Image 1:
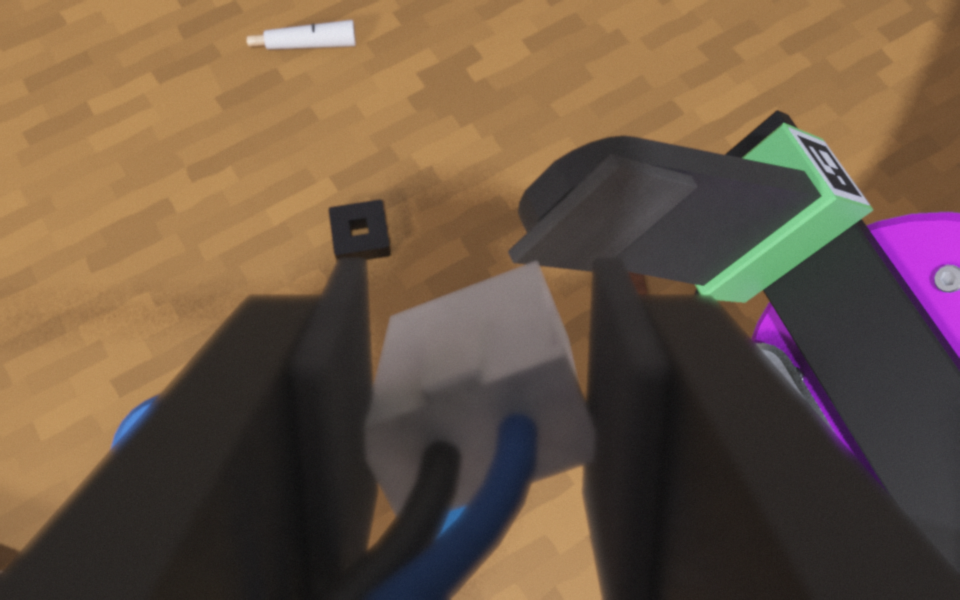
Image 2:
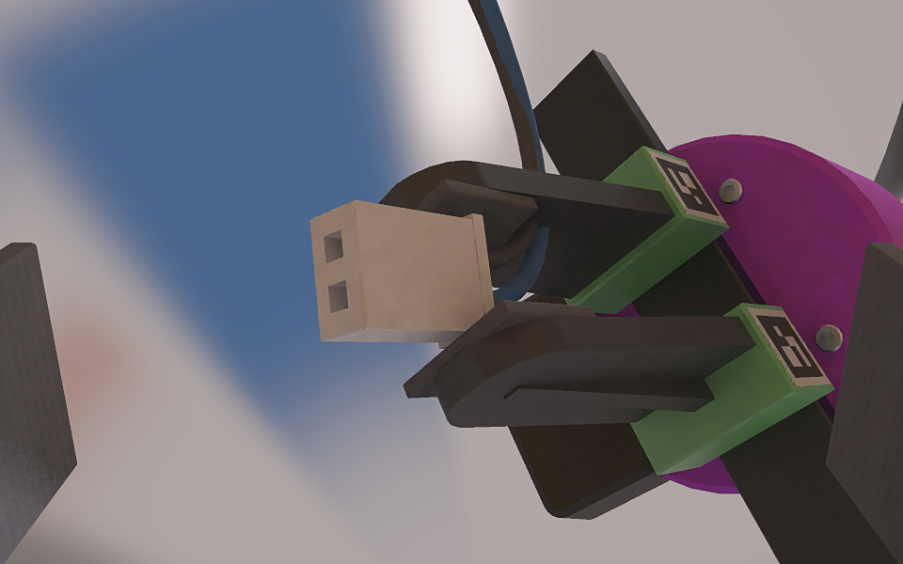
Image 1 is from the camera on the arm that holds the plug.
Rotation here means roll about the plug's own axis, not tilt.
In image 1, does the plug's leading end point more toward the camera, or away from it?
away
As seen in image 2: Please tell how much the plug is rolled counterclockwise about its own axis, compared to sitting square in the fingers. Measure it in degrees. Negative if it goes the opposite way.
-22.1
